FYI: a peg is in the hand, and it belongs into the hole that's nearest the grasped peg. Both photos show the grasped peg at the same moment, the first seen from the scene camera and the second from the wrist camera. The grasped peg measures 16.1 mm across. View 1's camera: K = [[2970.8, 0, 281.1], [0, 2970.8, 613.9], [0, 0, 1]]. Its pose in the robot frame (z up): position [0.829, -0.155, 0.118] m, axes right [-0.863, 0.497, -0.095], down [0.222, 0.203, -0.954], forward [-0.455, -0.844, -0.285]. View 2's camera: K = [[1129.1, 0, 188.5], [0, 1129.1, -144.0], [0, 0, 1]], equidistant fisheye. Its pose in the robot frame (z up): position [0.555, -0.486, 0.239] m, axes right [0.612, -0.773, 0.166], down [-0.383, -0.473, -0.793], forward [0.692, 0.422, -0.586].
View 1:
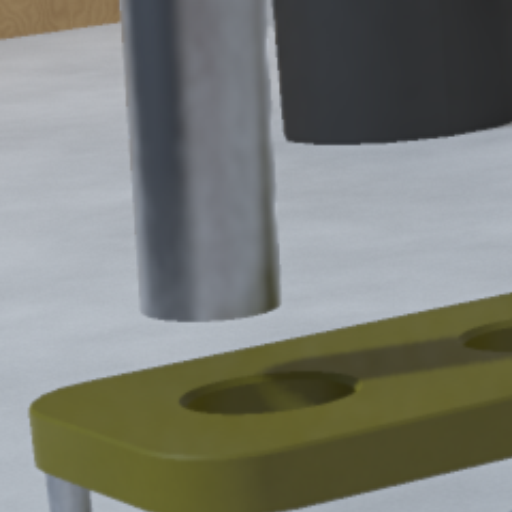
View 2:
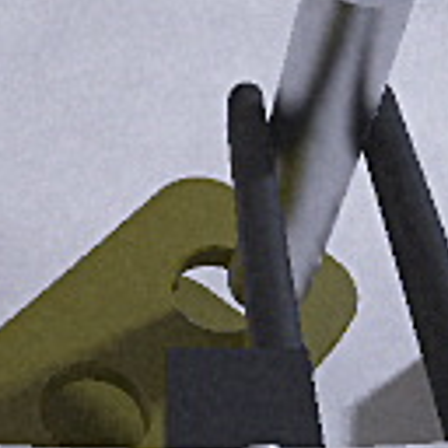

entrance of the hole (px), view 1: (270, 392)
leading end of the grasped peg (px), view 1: (210, 306)
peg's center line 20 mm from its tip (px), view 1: (200, 129)
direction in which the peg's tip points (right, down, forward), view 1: [0.05, 0.95, 0.31]
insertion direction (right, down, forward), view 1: [0.10, 0.95, 0.29]
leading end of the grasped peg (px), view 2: (268, 281)
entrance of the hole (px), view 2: (219, 288)
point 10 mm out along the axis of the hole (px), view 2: (229, 261)
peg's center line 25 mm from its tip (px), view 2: (292, 207)
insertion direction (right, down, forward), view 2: [-0.17, 0.79, 0.59]
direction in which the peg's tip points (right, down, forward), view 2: [-0.12, 0.80, 0.59]
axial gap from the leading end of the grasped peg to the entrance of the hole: 9 mm
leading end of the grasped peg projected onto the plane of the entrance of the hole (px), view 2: (258, 305)
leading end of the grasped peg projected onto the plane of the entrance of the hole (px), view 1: (219, 385)

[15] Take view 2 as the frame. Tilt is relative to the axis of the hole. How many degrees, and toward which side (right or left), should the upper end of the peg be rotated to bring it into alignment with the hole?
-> 3° to the right

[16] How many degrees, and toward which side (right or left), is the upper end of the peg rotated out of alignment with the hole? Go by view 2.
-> 3° to the left

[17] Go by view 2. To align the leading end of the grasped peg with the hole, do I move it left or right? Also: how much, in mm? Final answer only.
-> 8 mm left

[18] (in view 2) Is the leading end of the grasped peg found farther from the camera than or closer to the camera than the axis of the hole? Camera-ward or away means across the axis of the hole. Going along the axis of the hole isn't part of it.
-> closer

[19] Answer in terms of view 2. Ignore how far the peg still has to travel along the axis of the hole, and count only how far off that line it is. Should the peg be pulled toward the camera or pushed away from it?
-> pushed

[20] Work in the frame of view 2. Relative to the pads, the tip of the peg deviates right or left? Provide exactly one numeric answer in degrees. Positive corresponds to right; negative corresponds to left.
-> -5

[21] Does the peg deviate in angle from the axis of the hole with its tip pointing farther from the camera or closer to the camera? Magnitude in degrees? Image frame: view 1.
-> 1° farther
